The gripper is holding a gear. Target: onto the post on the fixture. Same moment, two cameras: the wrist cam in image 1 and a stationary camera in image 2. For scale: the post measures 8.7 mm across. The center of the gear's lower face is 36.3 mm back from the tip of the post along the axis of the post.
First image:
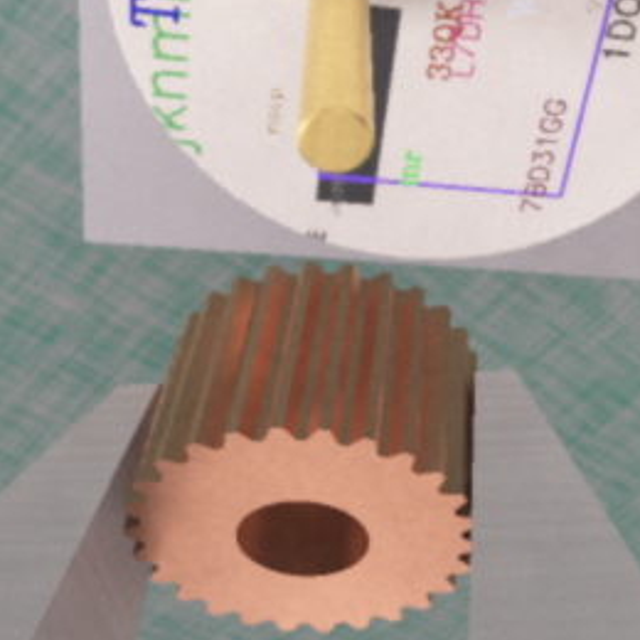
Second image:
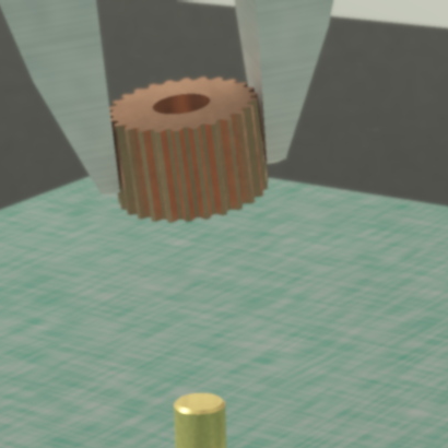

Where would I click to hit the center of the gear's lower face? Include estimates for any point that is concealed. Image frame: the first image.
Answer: [329, 371]

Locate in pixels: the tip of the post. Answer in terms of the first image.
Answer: [335, 142]

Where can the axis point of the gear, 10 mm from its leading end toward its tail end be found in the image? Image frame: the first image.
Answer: [313, 476]

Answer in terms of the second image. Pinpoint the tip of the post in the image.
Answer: [199, 401]

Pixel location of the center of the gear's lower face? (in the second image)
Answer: [193, 192]

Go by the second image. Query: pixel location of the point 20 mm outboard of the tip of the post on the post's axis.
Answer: [196, 287]

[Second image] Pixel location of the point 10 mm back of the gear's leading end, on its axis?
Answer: [185, 134]

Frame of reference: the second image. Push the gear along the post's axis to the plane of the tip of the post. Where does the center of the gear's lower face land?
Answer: [199, 401]

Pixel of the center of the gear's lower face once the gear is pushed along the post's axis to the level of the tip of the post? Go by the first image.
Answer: [335, 143]

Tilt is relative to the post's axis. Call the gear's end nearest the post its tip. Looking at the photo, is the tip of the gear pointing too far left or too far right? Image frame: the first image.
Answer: It's pointing too far right.

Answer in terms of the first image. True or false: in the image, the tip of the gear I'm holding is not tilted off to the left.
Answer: True

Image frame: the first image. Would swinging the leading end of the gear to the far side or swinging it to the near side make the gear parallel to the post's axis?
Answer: far side

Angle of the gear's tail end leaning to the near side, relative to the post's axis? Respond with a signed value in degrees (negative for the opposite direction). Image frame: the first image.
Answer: -6
